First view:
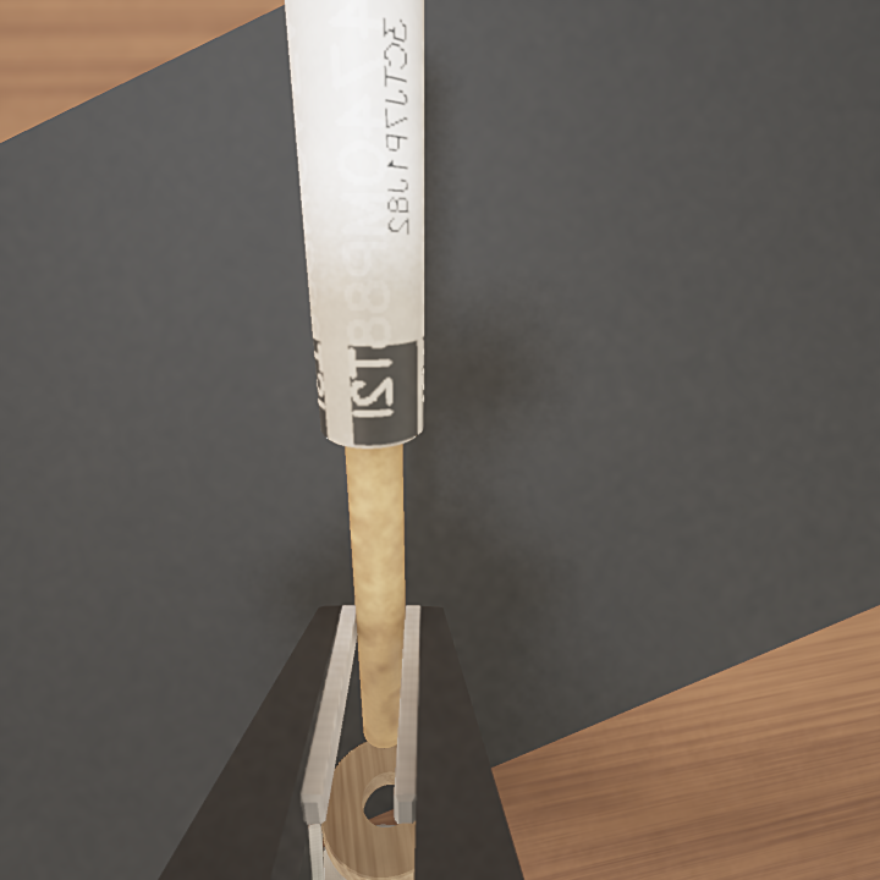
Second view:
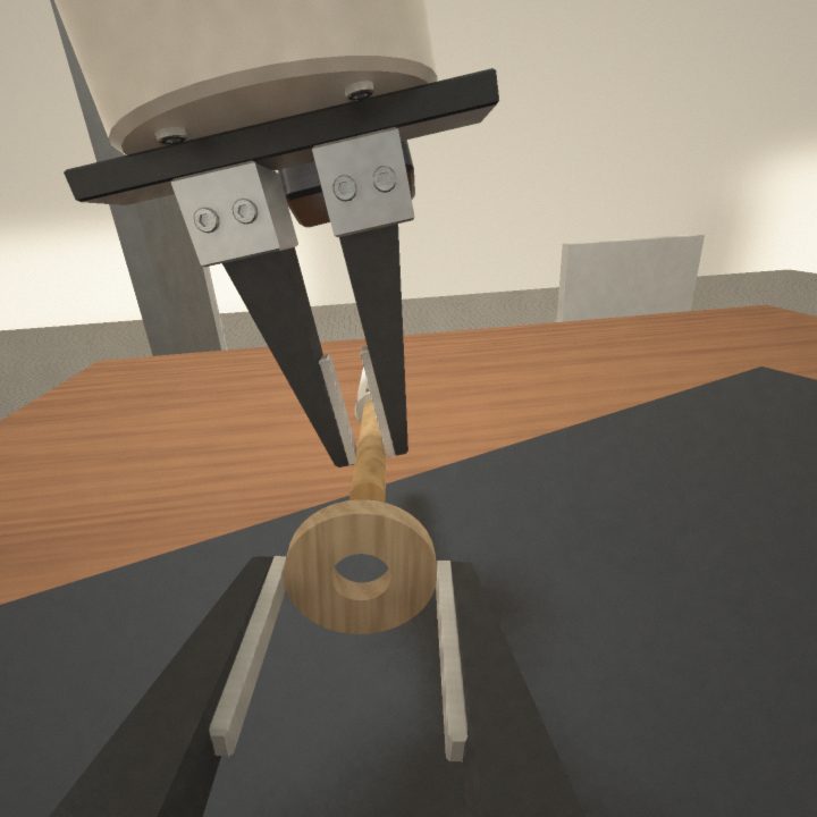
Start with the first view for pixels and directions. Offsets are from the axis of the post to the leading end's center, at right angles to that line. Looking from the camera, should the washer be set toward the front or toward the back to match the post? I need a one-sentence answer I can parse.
It should be set toward the front.
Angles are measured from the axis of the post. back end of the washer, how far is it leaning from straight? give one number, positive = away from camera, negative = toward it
+3.4°
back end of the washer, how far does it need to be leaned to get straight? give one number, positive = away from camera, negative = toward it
-3.4°
